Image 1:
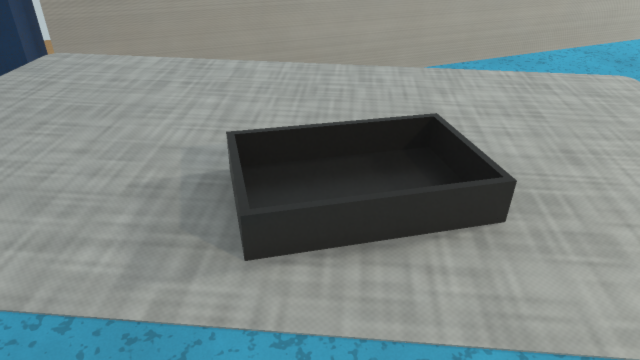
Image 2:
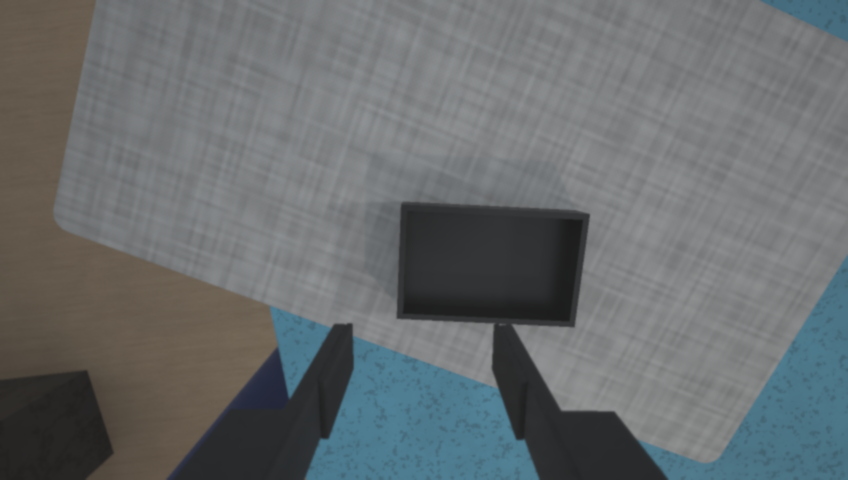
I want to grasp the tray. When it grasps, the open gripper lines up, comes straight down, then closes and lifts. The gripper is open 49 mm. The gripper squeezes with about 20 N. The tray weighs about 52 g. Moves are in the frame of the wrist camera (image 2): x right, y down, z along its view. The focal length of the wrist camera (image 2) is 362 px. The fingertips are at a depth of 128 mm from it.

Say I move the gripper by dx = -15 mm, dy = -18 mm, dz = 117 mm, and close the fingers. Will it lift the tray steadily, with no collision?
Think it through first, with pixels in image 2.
Open fingertips: (365, 268) and (438, 268)
Their height above the table: 15 mm
Way in: clear.
The fingers overlap it by 8 mm from their tips.
Width at the pads: 4 mm
Once gripped, the pads press on it head-on.
Weight: about 52 g
Center of mass: (486, 262), 58 mm horizontally from the middle of where it's gripped
The pads can hold that.
Answer: Yes.
